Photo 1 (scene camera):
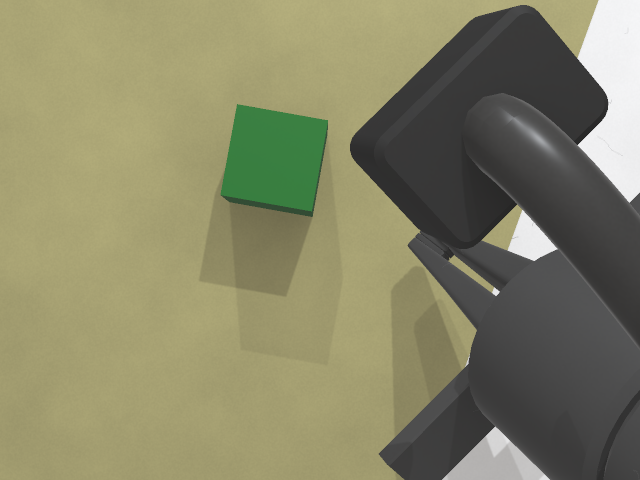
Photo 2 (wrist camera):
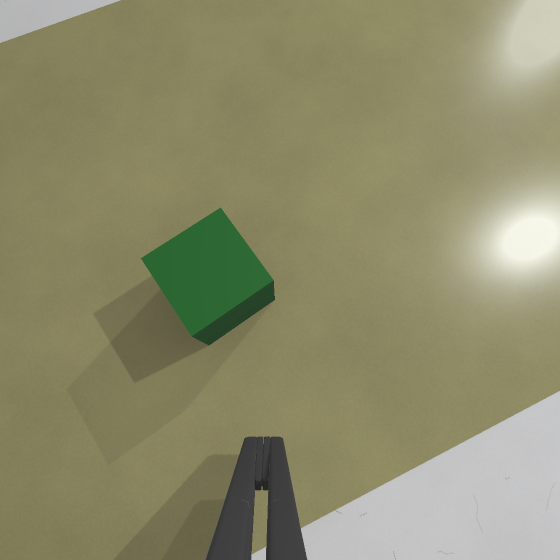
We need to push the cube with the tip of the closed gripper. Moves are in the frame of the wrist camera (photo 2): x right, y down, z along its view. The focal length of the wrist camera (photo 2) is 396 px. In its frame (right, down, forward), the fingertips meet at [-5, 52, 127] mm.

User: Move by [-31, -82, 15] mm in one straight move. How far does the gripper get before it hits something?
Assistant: About 36 mm
